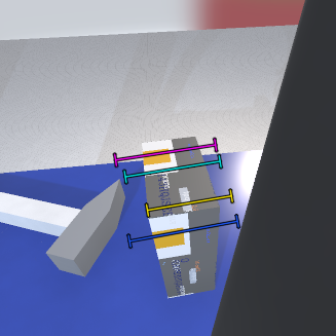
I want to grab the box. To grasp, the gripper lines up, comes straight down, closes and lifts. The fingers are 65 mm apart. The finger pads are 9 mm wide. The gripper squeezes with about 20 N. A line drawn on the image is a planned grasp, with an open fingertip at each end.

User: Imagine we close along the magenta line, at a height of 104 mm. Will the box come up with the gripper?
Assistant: No.
